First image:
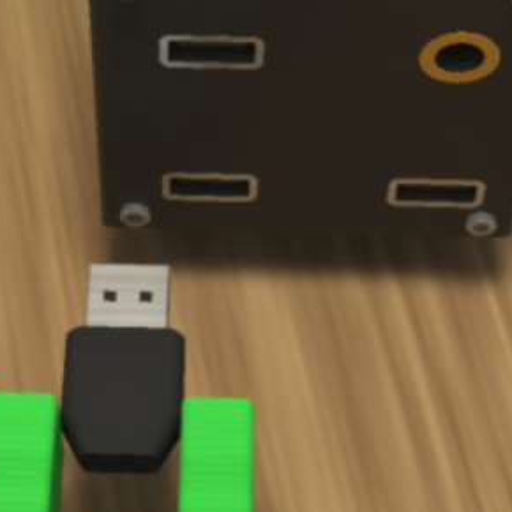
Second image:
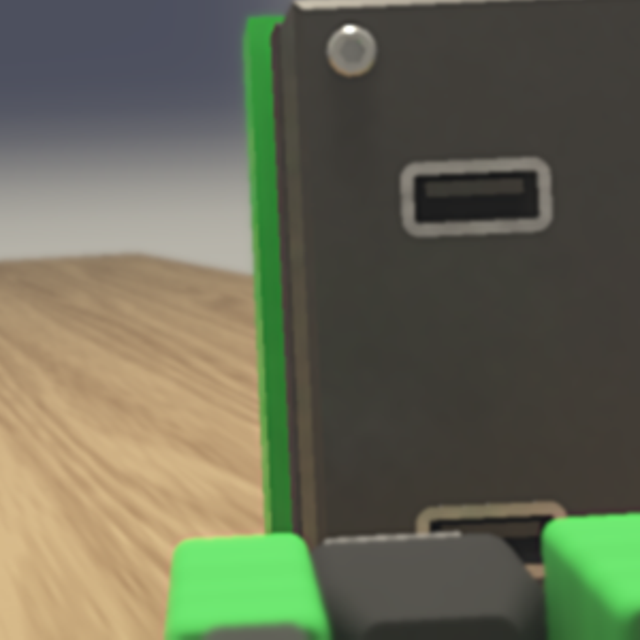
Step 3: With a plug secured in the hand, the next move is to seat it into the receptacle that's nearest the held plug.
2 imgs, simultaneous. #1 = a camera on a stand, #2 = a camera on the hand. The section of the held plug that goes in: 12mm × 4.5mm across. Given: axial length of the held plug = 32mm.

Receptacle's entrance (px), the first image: (209, 187)
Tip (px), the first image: (130, 271)
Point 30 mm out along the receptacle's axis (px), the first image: (204, 356)
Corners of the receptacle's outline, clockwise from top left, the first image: (169, 177), (250, 179), (249, 197), (169, 195)
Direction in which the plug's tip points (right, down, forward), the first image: [0.04, -0.80, 0.60]
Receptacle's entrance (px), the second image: (492, 541)
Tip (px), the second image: (393, 561)
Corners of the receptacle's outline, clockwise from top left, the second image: (428, 519), (554, 513), (557, 564), (430, 570)
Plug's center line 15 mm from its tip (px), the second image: (413, 602)
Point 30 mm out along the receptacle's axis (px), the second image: (553, 620)
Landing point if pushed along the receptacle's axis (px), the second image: (374, 521)
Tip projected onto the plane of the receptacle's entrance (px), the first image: (135, 176)
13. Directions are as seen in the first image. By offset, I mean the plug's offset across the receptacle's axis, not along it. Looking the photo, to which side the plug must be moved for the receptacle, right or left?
Right
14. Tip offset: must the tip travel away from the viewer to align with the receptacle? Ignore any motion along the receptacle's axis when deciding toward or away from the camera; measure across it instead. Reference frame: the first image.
Yes
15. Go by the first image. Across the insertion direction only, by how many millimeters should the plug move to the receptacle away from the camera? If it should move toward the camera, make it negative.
+2.1 mm
